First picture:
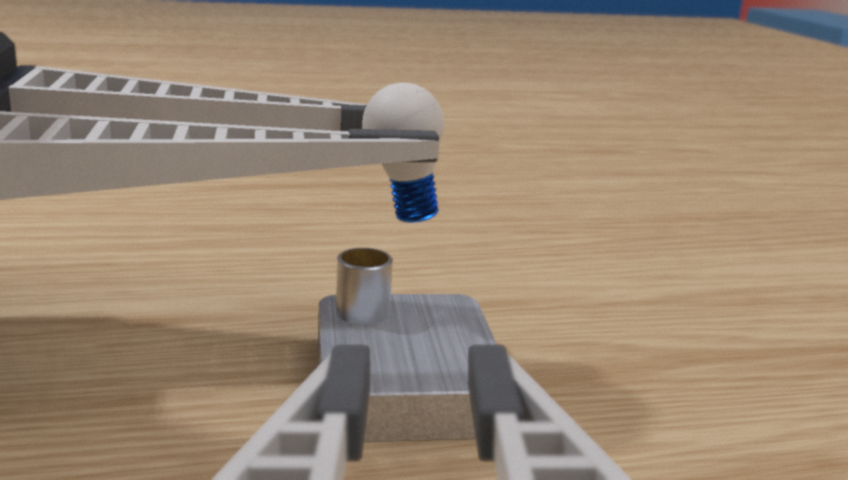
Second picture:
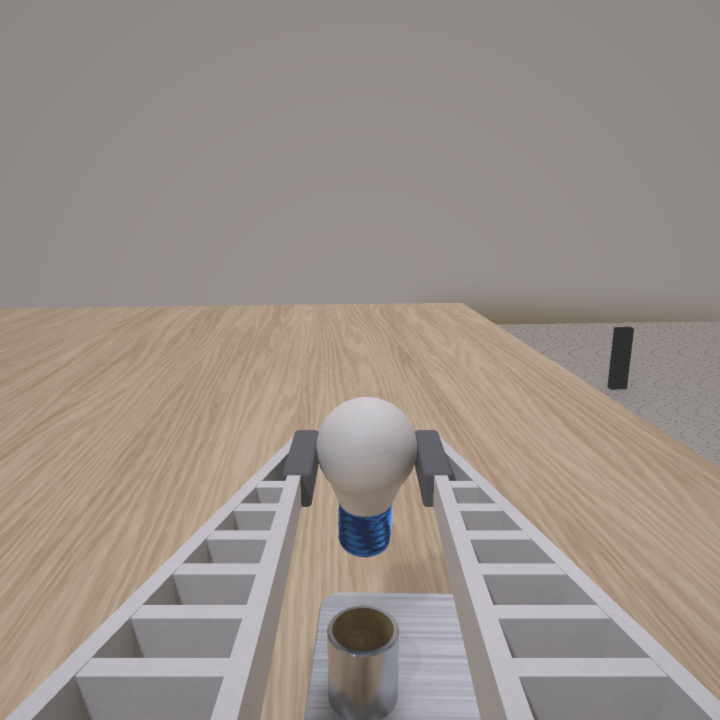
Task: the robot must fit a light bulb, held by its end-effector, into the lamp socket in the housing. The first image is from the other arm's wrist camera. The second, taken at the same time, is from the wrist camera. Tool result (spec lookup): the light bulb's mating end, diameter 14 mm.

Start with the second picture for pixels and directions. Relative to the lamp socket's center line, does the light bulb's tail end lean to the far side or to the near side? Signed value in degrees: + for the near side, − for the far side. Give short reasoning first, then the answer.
If it were straight, the light bulb would be seen about 58° from end-on
It's seen about 46° from end-on
Its tail end leans 58 - 46 = 12° to the near side, so its leading end points to the far side
Answer: 12
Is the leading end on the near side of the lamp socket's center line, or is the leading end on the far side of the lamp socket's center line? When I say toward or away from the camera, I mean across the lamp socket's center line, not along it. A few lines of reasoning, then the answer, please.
The second picture: leading end at (364, 539), lamp socket at (363, 628)
The first picture: leading end at (417, 214), lamp socket at (365, 257)
Let g be the gap along the axis, d the offset away from the second picture's camera, and s the offset to the right in the second picture
s ≈ 0.4 mm
In the second picture it looks 21.3 mm out along the axis: 0.77 g + 0.64 d = 21.3
In the first picture it looks 15.7 mm across the axis (right is positive): 0.99 d + 0.11 s = 15.7
Solving: g = 14.5 mm, d = 15.8 mm
Answer: Far side
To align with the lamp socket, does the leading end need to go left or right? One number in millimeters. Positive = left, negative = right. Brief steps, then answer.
Leading end at (364, 539), lamp socket at (363, 628)
Gap along the axis ≈ 14.6 mm
Pushed straight in, it lands at (364, 587)
Its miss has a component of 1.4 px right
Scale that way ≈ 3.89 px/mm
Offset = 1.4 / 3.89 = 0.4 mm
Answer: 0.4
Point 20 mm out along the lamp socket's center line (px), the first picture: (367, 197)
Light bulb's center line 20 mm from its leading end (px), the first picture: (407, 153)
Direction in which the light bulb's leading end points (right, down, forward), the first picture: [0.15, 0.90, 0.40]
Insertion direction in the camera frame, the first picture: [-0.06, 0.93, 0.36]
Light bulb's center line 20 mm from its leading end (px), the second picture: (366, 478)
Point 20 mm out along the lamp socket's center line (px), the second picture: (363, 556)
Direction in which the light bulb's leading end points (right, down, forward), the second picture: [-0.02, 0.90, 0.44]
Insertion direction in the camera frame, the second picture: [0.00, 0.97, 0.25]
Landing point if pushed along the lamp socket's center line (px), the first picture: (414, 257)
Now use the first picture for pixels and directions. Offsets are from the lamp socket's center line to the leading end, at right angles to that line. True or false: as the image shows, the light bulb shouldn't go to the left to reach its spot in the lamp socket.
False
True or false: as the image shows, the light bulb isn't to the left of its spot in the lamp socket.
True
